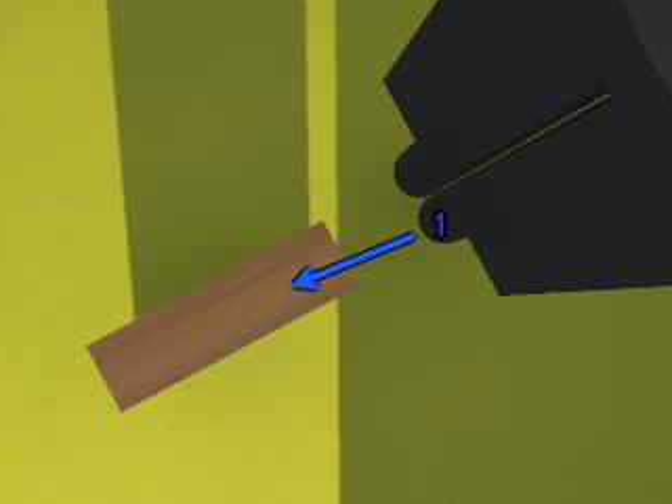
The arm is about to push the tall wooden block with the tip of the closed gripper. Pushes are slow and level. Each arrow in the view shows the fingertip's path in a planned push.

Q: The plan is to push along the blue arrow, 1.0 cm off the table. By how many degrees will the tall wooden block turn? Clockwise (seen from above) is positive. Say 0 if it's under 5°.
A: 0
